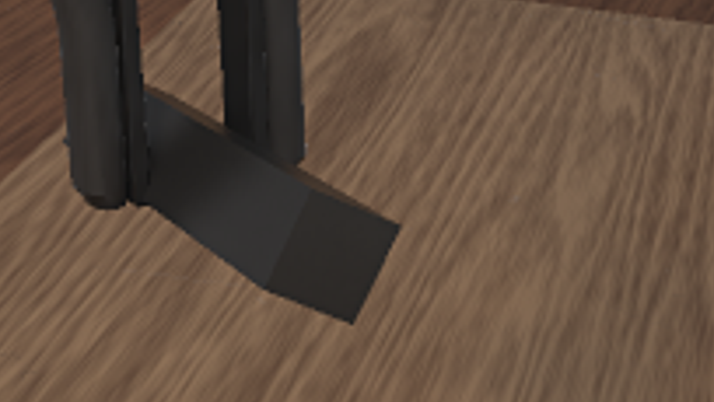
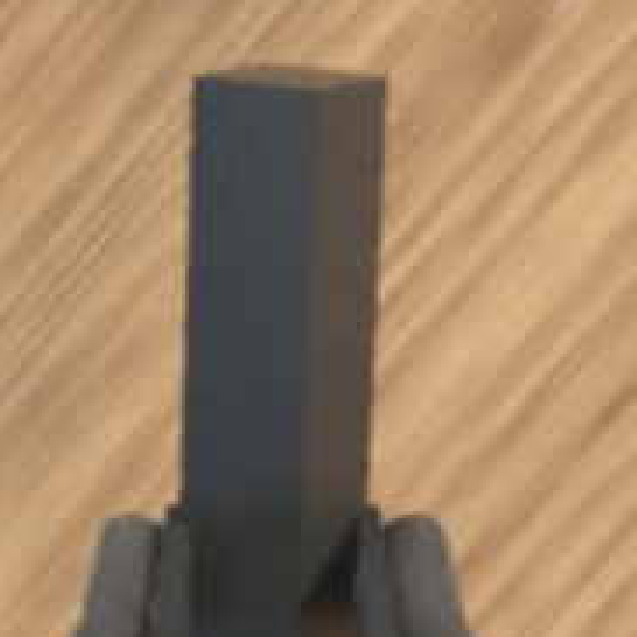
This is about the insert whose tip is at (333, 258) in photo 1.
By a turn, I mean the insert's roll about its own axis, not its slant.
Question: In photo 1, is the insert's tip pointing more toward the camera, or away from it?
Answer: Toward
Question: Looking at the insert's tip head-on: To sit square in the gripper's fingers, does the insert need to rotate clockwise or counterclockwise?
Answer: Counterclockwise
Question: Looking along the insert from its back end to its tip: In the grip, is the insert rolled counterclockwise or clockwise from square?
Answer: Counterclockwise
